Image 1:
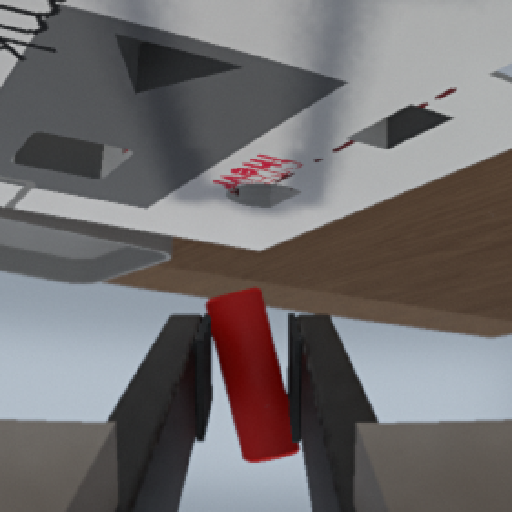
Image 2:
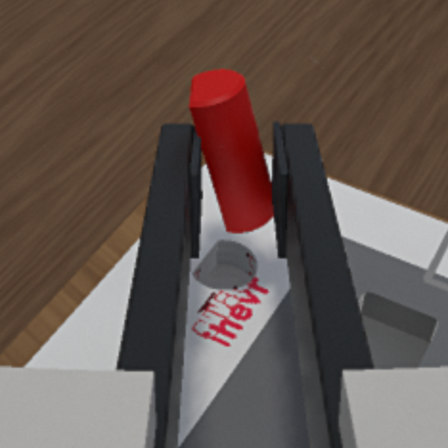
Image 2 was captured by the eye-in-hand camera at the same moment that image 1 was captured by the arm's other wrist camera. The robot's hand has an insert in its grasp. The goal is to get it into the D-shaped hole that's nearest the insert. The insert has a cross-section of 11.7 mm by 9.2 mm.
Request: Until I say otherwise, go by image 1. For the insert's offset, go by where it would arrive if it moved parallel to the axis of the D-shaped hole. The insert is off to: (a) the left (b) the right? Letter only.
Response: a
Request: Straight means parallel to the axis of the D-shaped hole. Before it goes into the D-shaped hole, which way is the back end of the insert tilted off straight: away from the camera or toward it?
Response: The back end is tilted 9° away from the camera.
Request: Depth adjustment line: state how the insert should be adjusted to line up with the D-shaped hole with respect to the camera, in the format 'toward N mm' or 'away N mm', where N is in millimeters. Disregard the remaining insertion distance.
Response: away 4 mm
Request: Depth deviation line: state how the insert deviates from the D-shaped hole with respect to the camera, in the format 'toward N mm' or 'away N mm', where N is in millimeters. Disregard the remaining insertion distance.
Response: toward 4 mm
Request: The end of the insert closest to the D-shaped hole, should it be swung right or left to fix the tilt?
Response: It should be swung right.
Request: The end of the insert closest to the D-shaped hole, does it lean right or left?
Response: It leans left.
